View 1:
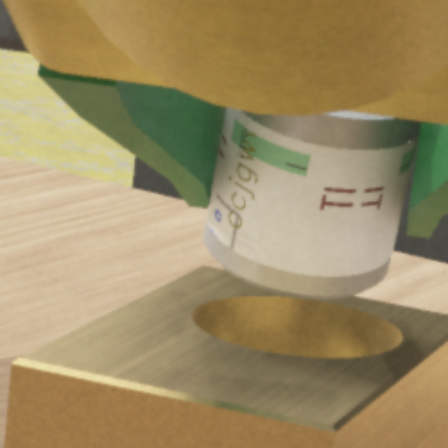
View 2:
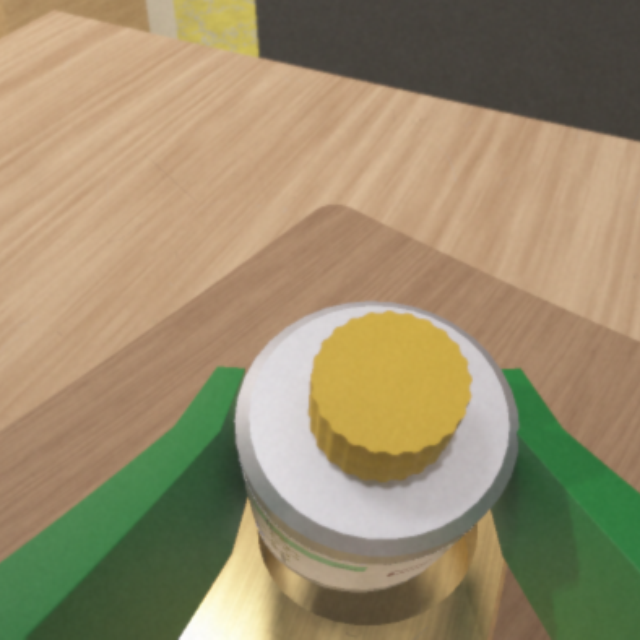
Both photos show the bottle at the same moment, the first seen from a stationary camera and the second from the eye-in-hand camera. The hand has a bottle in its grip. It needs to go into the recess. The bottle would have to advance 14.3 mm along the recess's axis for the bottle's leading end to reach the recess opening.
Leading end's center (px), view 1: (295, 258)
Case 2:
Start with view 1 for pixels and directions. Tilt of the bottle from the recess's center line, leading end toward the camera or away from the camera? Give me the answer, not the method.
Away
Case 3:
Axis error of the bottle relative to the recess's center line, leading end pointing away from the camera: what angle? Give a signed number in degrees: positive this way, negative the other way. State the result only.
12.4
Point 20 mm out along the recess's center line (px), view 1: (308, 233)
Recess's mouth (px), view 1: (297, 325)
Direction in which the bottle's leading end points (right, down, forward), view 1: [-0.23, 0.88, 0.42]
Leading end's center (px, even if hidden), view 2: (356, 495)
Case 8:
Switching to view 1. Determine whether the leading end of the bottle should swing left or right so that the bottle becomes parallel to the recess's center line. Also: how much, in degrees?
Right, 4.4°
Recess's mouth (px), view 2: (367, 527)
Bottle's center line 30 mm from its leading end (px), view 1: (321, 128)
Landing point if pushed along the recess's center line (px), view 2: (356, 525)
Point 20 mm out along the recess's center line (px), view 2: (368, 483)
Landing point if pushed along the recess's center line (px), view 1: (287, 323)
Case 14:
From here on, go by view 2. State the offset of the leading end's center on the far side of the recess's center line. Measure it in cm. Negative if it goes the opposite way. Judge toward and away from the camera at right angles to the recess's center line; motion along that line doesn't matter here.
0.04
